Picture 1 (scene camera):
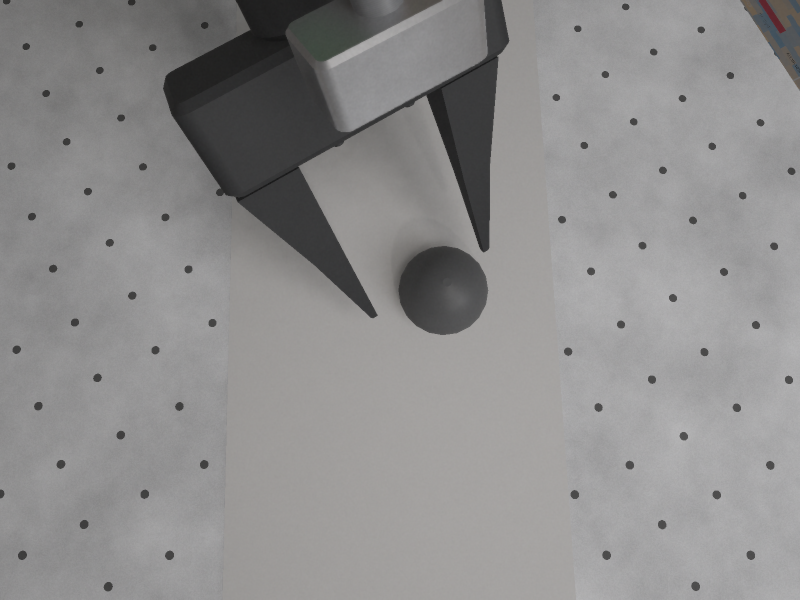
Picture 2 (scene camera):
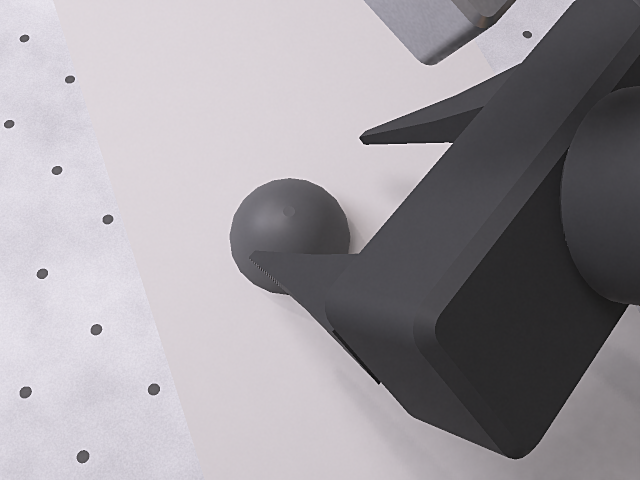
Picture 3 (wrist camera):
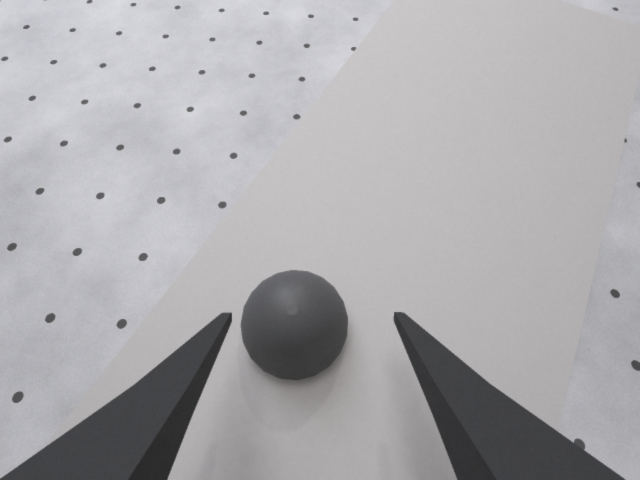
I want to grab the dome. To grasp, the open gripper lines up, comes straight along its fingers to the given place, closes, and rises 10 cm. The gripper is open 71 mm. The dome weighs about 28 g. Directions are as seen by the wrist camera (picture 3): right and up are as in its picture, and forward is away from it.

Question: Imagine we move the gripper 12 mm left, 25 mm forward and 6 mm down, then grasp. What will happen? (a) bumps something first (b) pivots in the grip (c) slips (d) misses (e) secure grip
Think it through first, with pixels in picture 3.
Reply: Open fingertips: (220, 317) and (359, 316)
Their height above the table: 9 mm
Way in: clear.
The fingers overlap it by 22 mm from their tips.
Width at the pads: 53 mm
Once gripped, the pads press on it about 15° from head-on.
Weight: about 28 g
Center of mass: (294, 318)
The pads can hold that.
Answer: e

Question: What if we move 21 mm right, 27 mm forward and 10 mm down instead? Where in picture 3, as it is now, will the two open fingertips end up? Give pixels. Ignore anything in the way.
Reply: (286, 324) and (423, 324)

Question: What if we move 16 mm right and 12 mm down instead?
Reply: (269, 343) and (430, 342)

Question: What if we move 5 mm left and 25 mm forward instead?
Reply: (234, 305) and (373, 305)

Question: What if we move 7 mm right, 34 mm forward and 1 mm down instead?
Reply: (261, 303) and (394, 303)

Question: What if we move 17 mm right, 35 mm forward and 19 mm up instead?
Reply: (280, 266) and (411, 266)

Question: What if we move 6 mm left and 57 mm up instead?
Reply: (217, 186) and (379, 187)
